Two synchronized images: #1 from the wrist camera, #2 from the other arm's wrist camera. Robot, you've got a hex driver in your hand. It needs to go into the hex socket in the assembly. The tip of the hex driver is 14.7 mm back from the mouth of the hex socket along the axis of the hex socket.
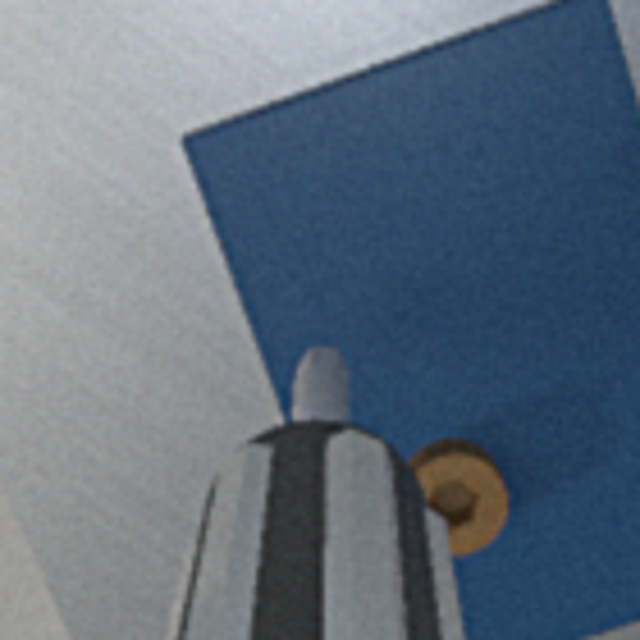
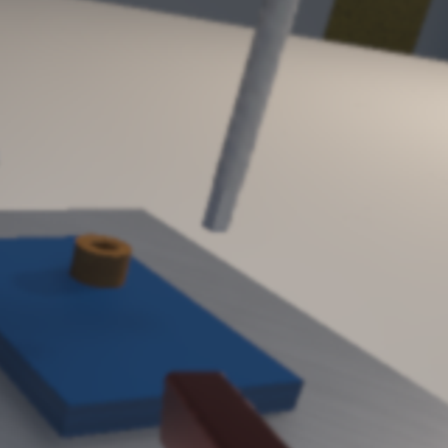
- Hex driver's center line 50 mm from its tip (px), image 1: [319, 480]
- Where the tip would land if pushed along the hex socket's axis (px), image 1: [323, 344]
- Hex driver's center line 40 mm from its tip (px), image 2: [267, 46]
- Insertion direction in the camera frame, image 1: [-0.02, -0.38, 0.92]
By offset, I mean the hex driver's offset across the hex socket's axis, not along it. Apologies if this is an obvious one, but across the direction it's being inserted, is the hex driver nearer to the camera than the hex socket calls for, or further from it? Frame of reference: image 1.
nearer
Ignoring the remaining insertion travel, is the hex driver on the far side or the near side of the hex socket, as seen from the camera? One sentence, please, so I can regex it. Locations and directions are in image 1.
It is on the near side.
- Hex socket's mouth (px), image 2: [103, 244]
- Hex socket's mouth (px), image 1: [455, 505]
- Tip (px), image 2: [214, 228]
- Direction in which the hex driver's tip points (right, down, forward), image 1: [-0.01, -0.38, 0.93]
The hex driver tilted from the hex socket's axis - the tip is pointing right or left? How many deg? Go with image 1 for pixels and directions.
Right, 0.4 degrees
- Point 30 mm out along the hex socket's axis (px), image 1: [470, 577]
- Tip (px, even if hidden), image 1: [323, 369]
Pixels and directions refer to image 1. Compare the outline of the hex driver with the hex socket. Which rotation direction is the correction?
Counterclockwise
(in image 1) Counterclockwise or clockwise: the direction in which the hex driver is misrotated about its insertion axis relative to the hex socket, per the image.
clockwise
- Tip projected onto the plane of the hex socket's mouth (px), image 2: [198, 287]
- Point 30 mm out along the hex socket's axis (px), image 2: [129, 127]
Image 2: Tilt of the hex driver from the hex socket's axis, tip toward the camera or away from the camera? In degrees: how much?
Away, 0.2 degrees
